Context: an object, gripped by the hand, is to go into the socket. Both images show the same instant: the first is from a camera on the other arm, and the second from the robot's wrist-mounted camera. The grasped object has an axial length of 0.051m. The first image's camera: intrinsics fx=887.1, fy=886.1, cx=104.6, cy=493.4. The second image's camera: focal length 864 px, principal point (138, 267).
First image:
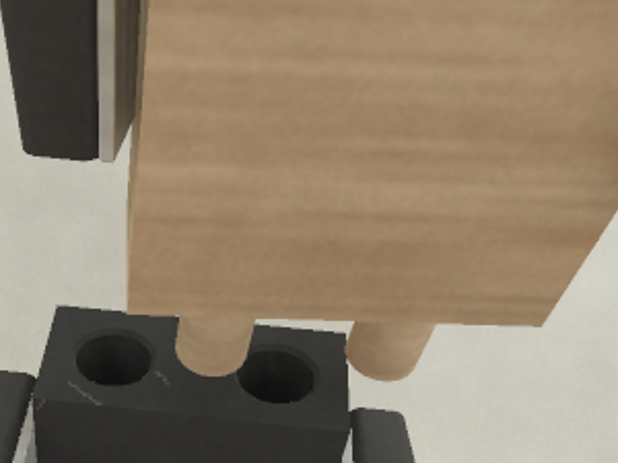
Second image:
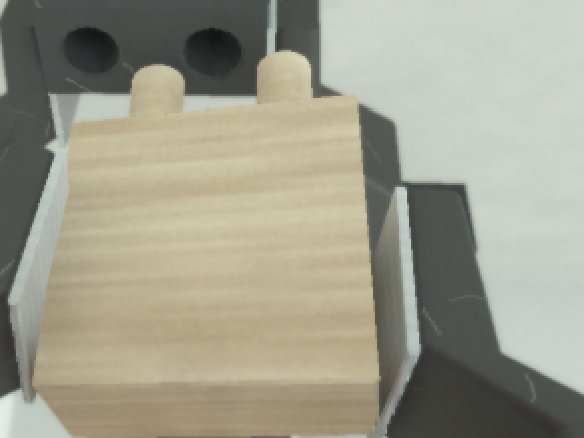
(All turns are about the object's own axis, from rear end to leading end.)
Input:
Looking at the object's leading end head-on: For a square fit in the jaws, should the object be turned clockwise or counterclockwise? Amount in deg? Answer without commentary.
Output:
Counterclockwise, 12°
